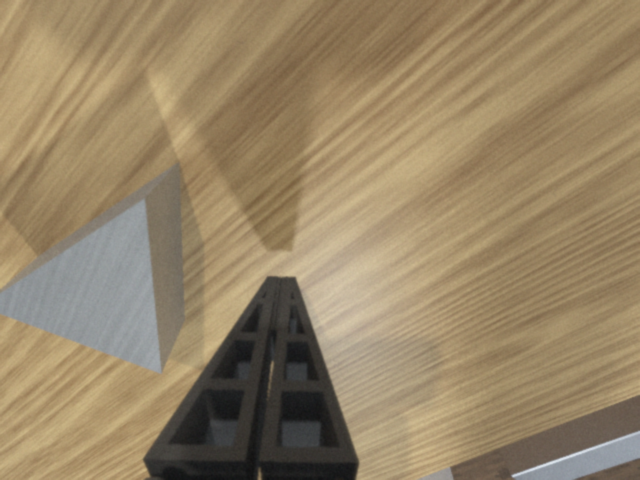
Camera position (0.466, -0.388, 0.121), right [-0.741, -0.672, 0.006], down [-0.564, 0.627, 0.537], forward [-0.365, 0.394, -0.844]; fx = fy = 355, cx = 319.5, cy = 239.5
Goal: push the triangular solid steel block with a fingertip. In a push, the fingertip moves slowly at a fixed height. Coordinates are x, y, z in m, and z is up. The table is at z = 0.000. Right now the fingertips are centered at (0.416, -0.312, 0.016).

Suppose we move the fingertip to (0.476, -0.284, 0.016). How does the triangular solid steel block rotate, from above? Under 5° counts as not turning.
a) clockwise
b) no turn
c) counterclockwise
c

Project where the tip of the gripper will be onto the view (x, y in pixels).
(99, 250)

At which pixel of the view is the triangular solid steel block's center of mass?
(116, 275)
